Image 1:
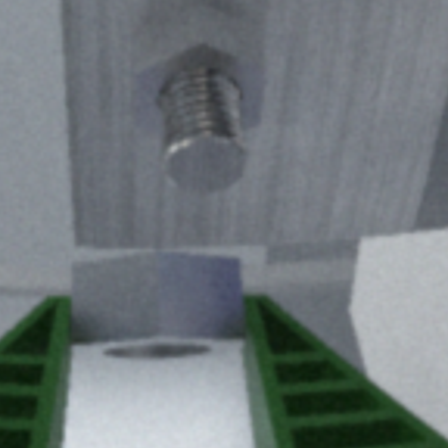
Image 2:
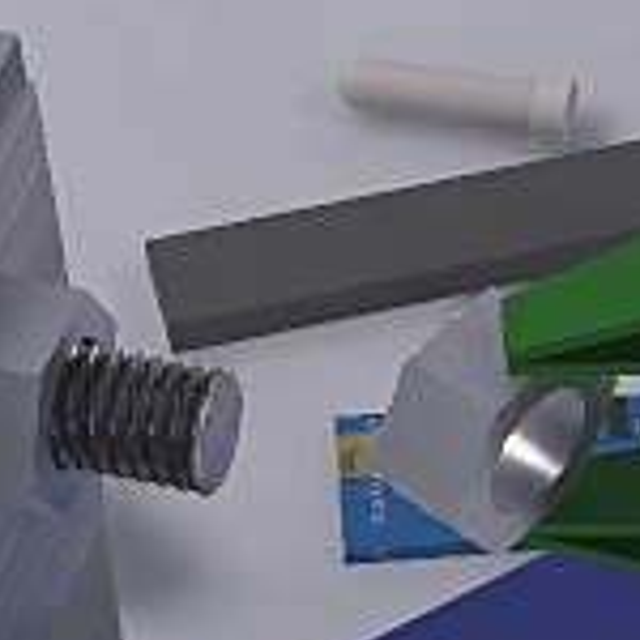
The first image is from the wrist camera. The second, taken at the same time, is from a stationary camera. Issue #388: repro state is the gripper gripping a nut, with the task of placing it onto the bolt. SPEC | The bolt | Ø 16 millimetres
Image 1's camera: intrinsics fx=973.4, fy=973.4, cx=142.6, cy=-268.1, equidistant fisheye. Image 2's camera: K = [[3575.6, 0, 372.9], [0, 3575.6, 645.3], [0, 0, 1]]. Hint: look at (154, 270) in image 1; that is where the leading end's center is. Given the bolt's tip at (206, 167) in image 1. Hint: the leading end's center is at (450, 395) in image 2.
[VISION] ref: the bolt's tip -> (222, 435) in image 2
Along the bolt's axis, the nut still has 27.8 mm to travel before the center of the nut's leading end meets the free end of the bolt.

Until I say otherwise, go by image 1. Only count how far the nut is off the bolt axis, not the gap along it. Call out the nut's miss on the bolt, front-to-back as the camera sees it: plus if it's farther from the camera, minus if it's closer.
-5 mm

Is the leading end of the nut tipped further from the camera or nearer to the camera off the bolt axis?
nearer

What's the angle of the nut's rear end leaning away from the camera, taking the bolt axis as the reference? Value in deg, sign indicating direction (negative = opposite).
24.4
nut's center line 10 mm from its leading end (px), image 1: (156, 330)
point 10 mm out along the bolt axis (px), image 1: (209, 207)
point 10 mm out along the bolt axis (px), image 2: (300, 451)
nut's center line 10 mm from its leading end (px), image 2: (514, 436)
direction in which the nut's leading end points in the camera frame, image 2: [-0.74, -0.51, 0.43]
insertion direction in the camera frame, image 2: [-0.95, -0.21, 0.23]
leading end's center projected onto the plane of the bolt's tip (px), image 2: (227, 351)
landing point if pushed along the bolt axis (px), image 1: (151, 151)

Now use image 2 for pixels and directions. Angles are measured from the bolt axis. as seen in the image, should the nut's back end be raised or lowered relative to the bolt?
it should be raised.

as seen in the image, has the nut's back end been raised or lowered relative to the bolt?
it's been lowered.
